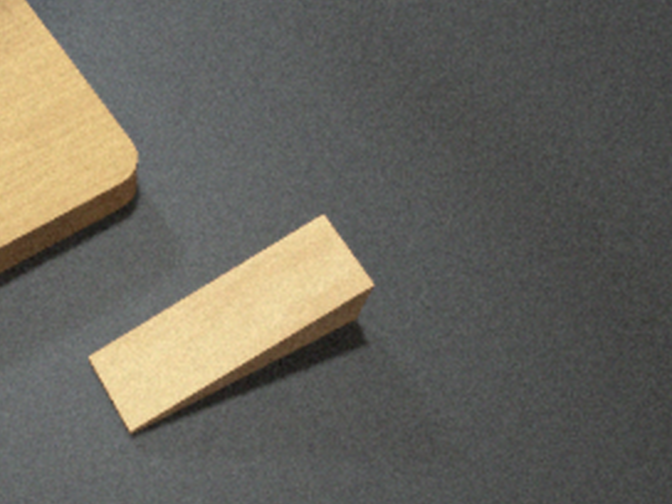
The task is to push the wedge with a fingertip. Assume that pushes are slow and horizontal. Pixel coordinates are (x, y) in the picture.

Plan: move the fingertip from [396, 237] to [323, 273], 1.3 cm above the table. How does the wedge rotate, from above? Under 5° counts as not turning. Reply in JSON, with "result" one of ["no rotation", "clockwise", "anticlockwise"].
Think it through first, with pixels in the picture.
In the picture, it goes mostly left.
The center of mass is at [255, 314]. Projected to the push's height, it's at [258, 305].
The push's line passes through the center of mass.
Pushing left, through the center of mass, slides it with almost no turn.
Answer: {"result": "no rotation"}
